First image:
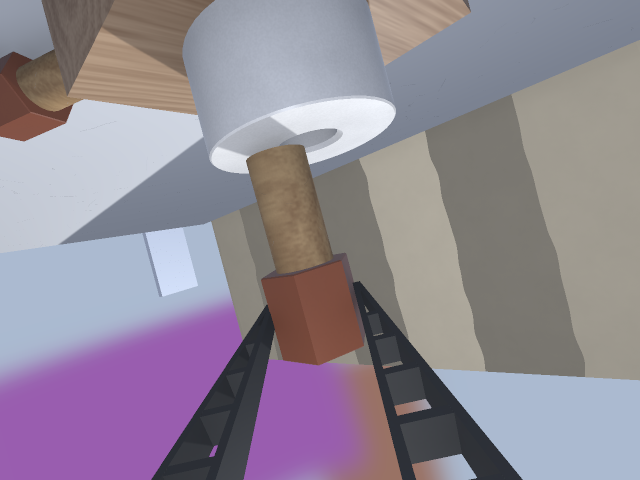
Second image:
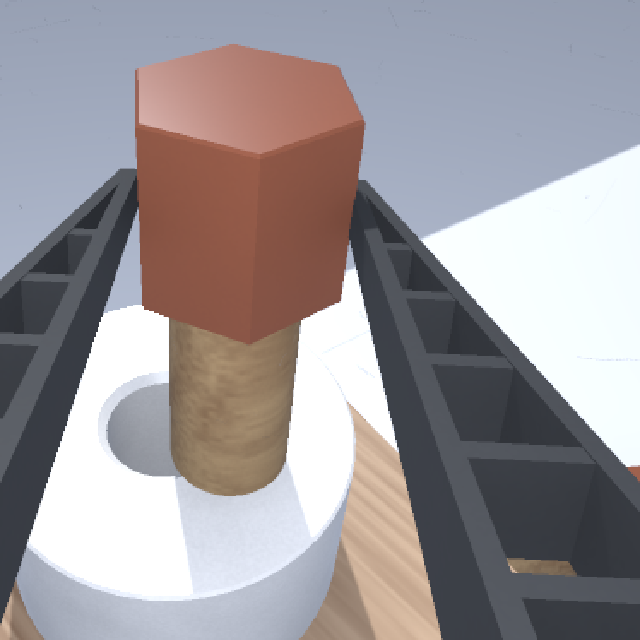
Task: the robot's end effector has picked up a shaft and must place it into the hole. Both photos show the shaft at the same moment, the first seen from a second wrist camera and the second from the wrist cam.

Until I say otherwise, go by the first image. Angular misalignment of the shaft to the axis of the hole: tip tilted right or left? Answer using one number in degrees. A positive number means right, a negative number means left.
0
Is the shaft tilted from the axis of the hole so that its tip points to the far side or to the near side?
Near side
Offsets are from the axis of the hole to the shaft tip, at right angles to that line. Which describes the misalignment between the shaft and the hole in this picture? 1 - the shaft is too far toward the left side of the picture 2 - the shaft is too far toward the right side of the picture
1
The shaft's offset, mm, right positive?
-15.0 mm
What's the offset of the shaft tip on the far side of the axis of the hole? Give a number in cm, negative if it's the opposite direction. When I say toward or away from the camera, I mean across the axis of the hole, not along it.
-0.72
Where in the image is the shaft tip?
(275,154)
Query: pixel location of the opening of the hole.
(309,143)
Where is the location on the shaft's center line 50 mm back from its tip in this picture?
(307,272)
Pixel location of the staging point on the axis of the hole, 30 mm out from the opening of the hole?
(327,210)
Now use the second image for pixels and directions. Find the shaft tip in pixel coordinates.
(228,447)
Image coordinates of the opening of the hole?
(164,421)
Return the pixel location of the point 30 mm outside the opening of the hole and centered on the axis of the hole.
(161,324)
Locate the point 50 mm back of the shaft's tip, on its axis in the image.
(237,256)
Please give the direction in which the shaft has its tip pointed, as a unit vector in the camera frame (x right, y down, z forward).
[-0.03, 0.81, 0.58]
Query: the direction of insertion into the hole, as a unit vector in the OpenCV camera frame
[-0.03, 0.78, 0.62]
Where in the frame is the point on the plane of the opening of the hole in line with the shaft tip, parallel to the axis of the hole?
(228,456)
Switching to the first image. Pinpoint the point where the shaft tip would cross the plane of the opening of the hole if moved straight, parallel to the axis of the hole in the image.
(273,147)
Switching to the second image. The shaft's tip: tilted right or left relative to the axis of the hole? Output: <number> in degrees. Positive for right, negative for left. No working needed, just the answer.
0
